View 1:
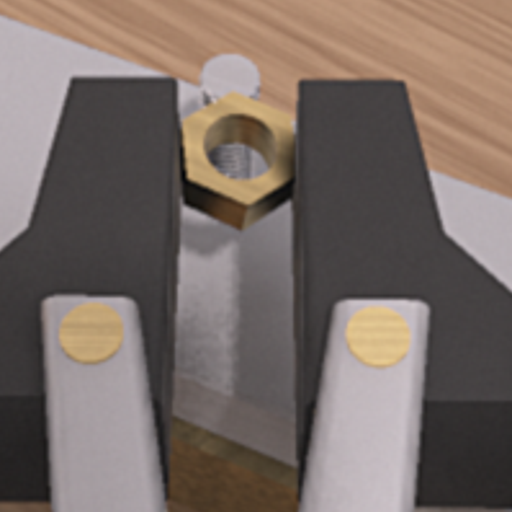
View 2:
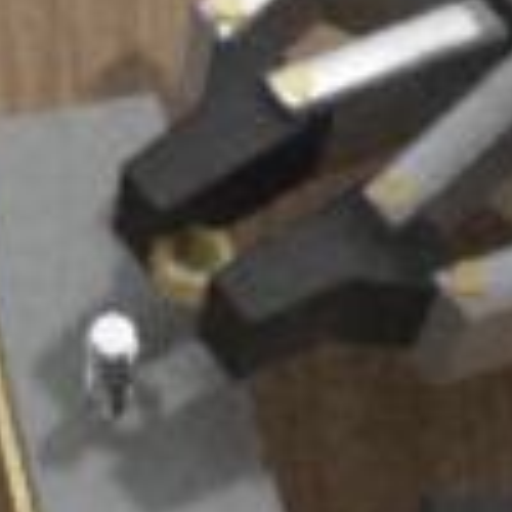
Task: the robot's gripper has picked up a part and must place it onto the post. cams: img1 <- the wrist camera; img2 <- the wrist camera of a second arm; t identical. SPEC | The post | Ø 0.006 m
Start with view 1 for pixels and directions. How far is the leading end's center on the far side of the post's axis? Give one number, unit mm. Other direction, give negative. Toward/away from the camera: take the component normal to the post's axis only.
-12.8
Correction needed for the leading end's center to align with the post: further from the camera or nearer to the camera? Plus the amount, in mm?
Further, 12.8 mm
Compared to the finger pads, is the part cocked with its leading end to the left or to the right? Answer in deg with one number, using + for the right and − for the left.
-6
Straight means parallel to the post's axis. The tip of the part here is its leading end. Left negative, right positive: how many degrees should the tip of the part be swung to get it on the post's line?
5°
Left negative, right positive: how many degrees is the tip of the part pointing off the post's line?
-5°
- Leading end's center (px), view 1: (233, 175)
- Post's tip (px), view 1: (230, 76)
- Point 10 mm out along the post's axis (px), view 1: (234, 6)
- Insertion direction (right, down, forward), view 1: [-0.04, 0.71, 0.70]
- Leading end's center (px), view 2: (190, 277)
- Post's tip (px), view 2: (113, 334)
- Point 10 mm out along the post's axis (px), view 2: (117, 296)
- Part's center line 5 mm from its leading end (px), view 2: (195, 254)
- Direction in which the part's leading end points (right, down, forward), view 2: [-0.05, 0.60, 0.79]
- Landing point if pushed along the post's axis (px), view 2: (189, 284)
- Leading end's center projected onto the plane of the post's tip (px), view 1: (232, 188)
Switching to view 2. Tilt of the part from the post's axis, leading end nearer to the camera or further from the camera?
Nearer
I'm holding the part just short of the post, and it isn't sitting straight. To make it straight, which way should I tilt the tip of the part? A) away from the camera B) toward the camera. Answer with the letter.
A
